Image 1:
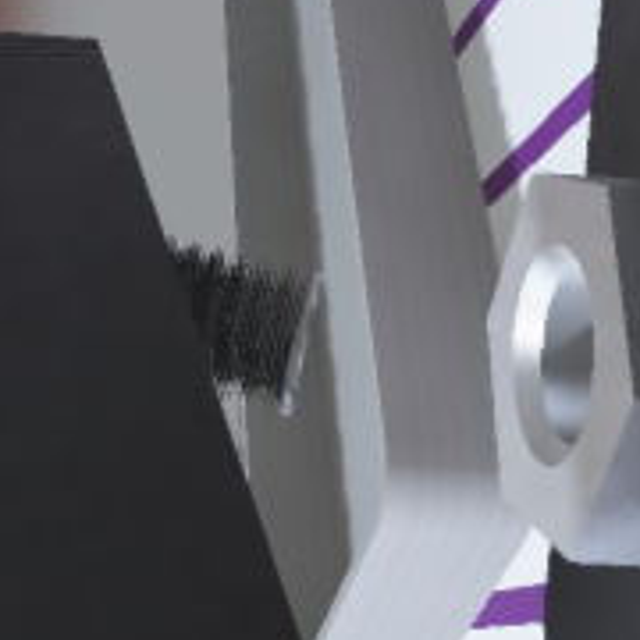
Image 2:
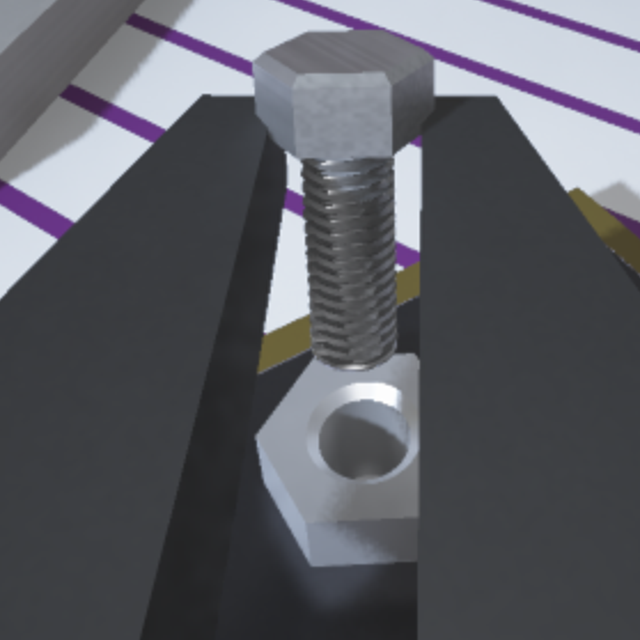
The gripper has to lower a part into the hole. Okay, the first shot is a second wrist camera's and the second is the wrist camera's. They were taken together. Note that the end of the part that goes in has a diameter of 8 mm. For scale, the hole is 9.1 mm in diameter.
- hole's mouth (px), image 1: (550, 354)
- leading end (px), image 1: (306, 344)
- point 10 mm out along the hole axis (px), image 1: (359, 342)
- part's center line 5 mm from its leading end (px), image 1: (212, 321)
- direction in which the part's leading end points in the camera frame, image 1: [0.96, 0.22, -0.16]
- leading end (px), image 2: (354, 346)
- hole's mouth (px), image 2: (364, 431)
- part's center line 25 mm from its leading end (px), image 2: (344, 85)
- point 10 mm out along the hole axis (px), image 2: (360, 366)
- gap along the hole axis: 12.7 mm
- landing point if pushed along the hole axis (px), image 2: (360, 430)
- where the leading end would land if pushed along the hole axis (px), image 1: (548, 359)

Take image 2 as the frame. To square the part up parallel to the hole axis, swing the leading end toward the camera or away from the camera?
away

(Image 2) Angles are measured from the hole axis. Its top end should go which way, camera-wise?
Toward the camera.
